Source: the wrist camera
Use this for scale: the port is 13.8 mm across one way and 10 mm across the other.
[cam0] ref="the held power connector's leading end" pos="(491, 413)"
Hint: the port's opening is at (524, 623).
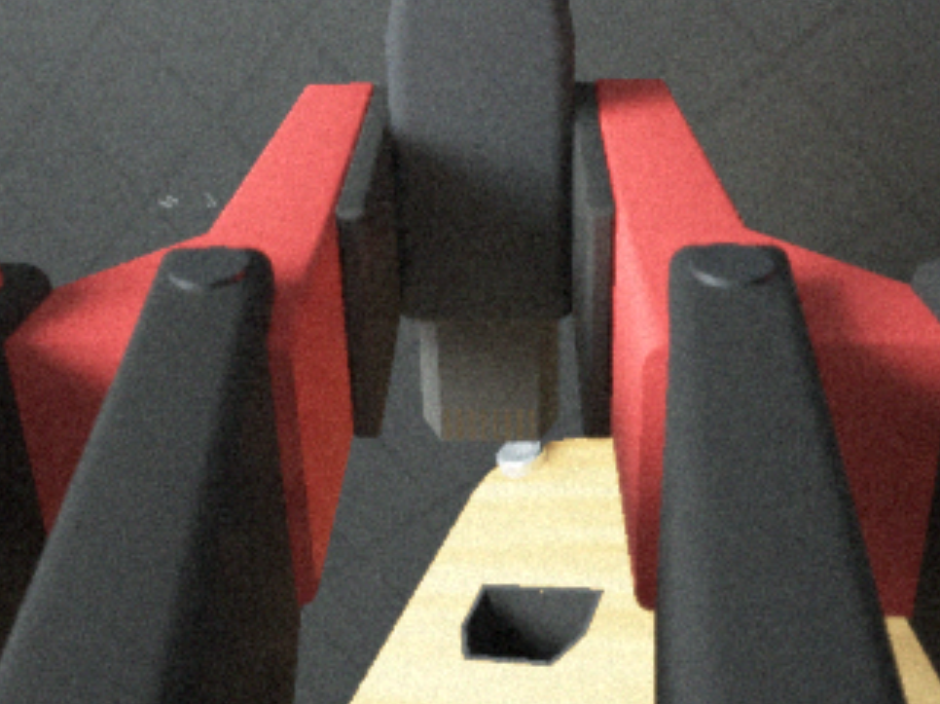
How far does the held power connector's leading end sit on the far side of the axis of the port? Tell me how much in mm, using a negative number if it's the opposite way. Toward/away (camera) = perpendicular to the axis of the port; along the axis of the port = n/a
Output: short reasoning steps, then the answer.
Tip at (491, 413), port at (524, 623)
Gap along the axis ≈ 26.1 mm
Pushed straight in, it lands at (565, 618)
Its miss has a component of 10.5 px towards the camera
Scale that way ≈ 6.31 px/mm
Offset = 10.5 / 6.31 = 1.7 mm
Answer: -1.7
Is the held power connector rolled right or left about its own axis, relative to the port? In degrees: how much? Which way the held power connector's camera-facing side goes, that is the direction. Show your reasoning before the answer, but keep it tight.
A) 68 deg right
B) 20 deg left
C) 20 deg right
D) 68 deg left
Across its tip, its midline runs from (424, 413) to (558, 414)
Matched to the port, that would run from (430, 399) to (554, 428)
So it's rolled about 20° right
Answer: C
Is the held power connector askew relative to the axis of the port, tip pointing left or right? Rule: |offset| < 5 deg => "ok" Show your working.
Tip at (491, 413)
30 mm back along its center line: (484, 136)
If it were straight, that would be at (392, 141)
The difference has a component of 85.6 px right
At about 10.95 px/mm, that's 85.6 / 10.95 = 7.8 mm
Its rear end leans asin(7.8 / 30) = 15° that way, so its tip points left
Answer: left
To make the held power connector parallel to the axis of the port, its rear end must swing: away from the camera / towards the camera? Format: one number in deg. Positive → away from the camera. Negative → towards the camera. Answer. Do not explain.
+8
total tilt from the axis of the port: 17 deg
